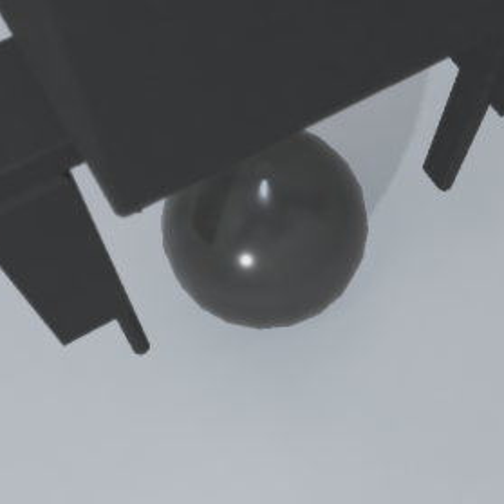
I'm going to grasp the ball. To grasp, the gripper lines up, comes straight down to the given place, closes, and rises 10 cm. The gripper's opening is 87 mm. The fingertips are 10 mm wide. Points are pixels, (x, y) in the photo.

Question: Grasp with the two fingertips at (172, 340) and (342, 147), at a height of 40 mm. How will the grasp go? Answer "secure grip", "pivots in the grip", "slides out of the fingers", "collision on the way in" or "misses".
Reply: secure grip
